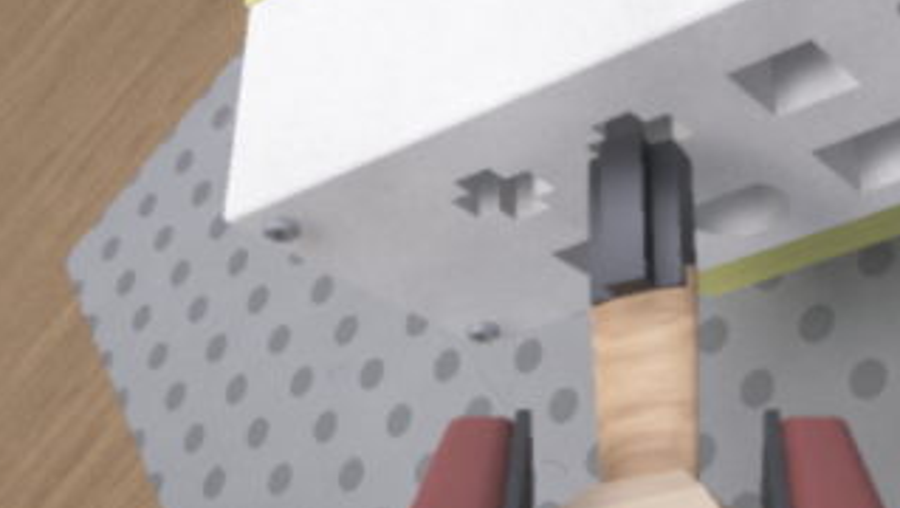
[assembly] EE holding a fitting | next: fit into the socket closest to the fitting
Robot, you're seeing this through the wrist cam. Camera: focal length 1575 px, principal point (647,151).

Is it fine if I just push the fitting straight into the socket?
No. Turn the fitting 12 degrees counterclockwise, as seen from its rear end. Then push it straight in.
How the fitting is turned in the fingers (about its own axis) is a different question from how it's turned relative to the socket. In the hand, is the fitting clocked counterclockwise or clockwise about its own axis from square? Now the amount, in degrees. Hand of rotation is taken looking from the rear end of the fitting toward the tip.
counterclockwise, 23 degrees
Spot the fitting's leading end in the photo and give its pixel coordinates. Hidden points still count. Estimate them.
(639,157)
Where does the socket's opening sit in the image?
(639,140)
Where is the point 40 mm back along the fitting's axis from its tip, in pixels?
(648,460)
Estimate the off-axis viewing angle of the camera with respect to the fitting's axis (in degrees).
59 degrees
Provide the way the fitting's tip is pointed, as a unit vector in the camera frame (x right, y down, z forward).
[-0.03, -0.85, 0.52]
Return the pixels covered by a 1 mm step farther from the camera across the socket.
4.1
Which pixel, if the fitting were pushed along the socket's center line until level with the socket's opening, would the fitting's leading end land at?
(639,139)
